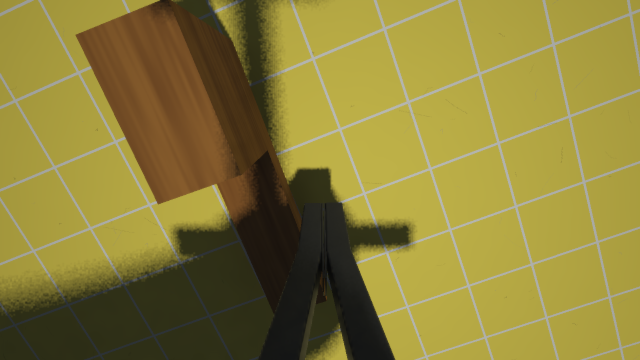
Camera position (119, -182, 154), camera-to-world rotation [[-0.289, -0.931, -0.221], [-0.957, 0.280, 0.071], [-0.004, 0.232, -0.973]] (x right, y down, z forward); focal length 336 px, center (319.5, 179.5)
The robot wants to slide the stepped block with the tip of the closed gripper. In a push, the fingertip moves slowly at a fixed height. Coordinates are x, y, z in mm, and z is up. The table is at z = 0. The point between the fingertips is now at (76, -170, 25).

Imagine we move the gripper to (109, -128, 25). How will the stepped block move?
It slides, and turns clockwise by about 10° (seen from above).

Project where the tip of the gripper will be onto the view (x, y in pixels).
(198, 167)

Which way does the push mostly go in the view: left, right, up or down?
left

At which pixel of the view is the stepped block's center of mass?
(226, 148)

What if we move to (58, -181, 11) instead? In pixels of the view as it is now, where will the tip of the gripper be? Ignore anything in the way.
(358, 233)
